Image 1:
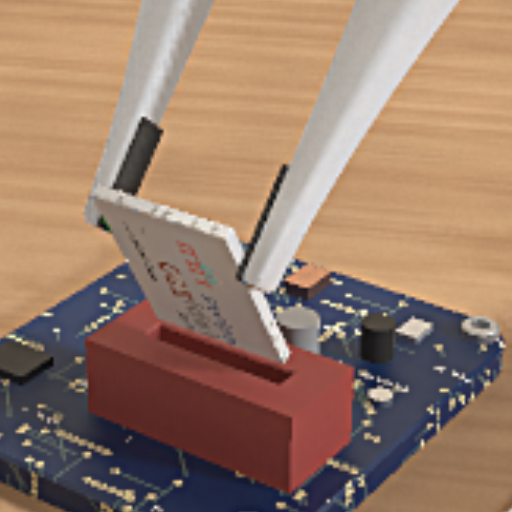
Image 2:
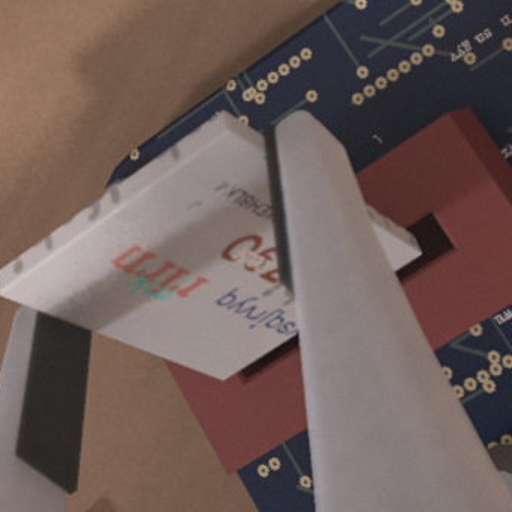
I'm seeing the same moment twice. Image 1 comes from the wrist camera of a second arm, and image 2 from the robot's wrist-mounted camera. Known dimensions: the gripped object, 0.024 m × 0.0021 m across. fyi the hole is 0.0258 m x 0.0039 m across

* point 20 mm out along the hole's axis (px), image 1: (218, 238)
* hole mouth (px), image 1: (217, 352)
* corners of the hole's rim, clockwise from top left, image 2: (224, 345), (430, 212), (454, 247), (244, 380)
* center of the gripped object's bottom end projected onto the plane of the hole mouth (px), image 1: (222, 355)

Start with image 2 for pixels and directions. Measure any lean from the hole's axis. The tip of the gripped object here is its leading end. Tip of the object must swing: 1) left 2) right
1
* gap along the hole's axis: 3.4 mm
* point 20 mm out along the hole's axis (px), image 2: (272, 346)
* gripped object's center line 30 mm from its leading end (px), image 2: (123, 212)
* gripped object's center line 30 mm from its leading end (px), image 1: (164, 219)
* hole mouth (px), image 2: (335, 298)

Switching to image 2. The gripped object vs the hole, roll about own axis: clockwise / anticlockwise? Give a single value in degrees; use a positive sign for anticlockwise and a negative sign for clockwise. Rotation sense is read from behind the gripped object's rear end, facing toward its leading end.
0

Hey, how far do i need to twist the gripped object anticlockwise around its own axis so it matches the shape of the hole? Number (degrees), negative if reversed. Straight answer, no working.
0

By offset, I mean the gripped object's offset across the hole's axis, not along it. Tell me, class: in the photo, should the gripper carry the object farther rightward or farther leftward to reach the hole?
It should carry it farther rightward.

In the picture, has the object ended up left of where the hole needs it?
Yes
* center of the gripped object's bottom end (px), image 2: (317, 309)
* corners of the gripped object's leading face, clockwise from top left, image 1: (165, 308), (290, 354), (283, 365), (158, 319)
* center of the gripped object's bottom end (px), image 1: (223, 336)

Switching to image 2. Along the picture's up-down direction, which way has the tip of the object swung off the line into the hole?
Downward

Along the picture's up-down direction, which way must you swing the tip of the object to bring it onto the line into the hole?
Upward
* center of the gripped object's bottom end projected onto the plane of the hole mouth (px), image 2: (326, 302)

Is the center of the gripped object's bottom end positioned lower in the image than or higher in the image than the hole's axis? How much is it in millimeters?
lower, 0.5 mm

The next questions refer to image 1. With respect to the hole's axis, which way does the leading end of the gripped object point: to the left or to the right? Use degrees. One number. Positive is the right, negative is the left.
16

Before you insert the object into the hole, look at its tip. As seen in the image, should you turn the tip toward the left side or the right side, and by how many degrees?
The left side, 16 degrees
